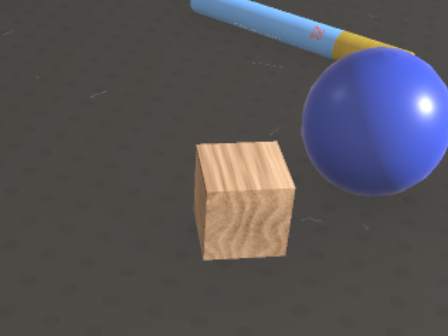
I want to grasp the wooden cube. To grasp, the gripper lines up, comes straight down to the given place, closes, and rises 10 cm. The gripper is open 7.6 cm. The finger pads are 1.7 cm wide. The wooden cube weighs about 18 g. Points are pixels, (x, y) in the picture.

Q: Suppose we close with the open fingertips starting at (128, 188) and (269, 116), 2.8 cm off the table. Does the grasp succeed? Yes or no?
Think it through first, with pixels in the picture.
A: Way in: clear.
The fingers overlap it by 0.3 cm from their tips.
They meet a corner or a slope.
That's too steep for friction to hold.
Answer: No
